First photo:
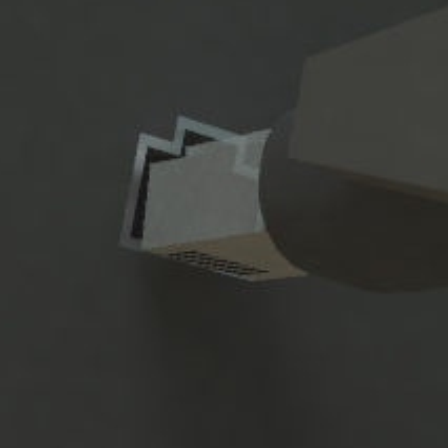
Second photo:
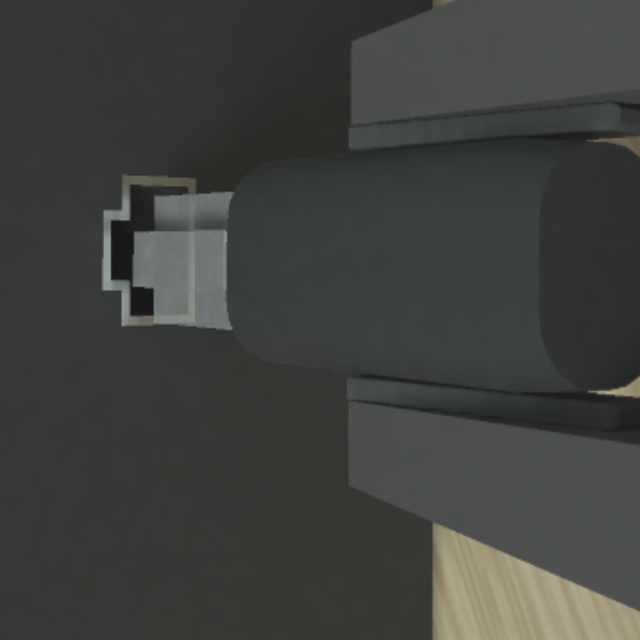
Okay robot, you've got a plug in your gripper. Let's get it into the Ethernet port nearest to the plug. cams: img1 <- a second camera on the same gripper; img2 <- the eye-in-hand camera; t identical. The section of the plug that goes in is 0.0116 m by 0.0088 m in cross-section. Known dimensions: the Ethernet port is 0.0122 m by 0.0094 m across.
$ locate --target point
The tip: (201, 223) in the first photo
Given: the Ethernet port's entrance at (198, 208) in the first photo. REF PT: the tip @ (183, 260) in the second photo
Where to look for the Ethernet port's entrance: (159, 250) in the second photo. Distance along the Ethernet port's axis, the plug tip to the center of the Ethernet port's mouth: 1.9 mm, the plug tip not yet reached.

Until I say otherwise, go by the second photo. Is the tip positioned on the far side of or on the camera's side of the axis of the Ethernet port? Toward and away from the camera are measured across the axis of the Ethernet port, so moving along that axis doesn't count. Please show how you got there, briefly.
The second photo: tip at (183, 260), Ethernet port at (159, 250)
The first photo: tip at (201, 223), Ethernet port at (198, 208)
Let g be the gap along the axis, d the offset away from the second photo's camera, and s the offset downward in the second photo
s ≈ 0.9 mm
In the second photo it looks 2.2 mm out along the axis: 0.64 g + 0.77 d = 2.2
In the first photo it looks 1.2 mm across the axis (down is positive): 0.98 d - 0.19 s = 1.2
Solving: g = 1.8 mm, d = 1.4 mm
Answer: Far side
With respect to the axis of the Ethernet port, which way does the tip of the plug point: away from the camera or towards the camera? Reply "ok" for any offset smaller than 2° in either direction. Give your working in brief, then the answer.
If it were straight, the plug would be seen about 41° from end-on
It's seen about 33° from end-on
Its rear end leans 41 - 33 = 8° towards the camera, so its tip points away from the camera
Answer: Away
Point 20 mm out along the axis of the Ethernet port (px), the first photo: (382, 217)
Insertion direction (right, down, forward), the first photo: [-0.54, 0.01, 0.84]
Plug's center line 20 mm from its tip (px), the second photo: (319, 262)
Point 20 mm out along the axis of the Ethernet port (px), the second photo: (316, 251)
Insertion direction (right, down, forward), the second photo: [-0.54, 0.01, 0.84]
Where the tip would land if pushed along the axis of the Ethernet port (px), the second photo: (169, 259)
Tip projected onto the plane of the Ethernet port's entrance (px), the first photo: (186, 223)
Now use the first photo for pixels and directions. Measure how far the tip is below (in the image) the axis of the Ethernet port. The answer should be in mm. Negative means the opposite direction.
1.2
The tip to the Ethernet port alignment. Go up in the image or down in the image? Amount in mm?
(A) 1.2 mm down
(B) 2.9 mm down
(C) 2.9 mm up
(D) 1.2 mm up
D
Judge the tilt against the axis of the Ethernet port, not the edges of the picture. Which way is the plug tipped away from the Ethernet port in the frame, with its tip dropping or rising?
dropping
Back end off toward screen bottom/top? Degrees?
Toward screen top, 8°
